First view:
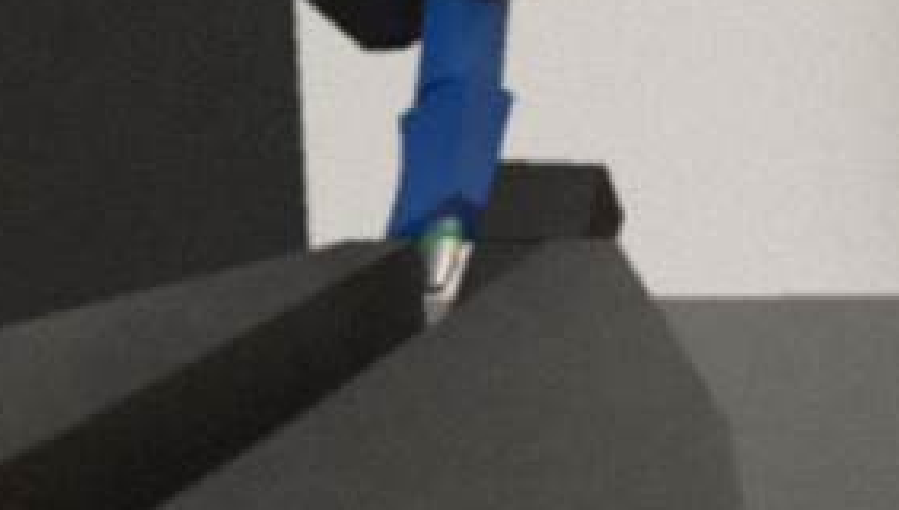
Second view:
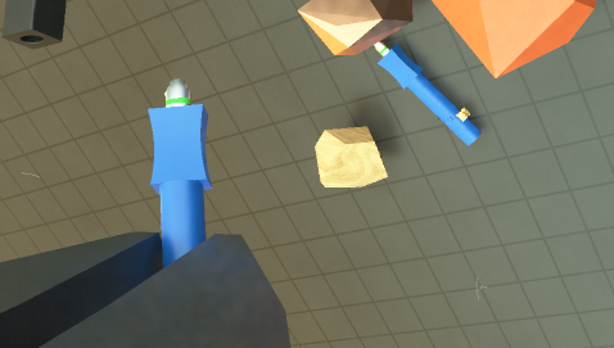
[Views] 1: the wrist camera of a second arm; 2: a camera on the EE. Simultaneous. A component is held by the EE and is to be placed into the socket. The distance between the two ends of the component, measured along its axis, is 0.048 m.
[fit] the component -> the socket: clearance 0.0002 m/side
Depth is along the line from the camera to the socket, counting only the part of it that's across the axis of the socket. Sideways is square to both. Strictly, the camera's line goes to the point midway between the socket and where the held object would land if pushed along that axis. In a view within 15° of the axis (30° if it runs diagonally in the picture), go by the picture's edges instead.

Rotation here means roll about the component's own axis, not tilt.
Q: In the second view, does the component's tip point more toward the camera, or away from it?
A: away
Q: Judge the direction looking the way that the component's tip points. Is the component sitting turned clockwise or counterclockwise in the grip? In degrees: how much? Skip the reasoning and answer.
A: 0°
